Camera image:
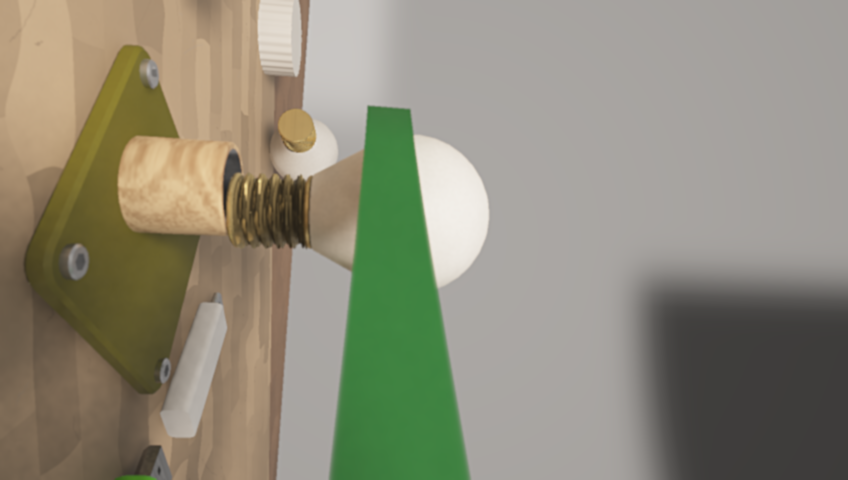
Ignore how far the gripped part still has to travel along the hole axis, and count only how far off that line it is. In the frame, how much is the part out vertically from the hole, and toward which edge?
4.5 mm, toward the bottom edge
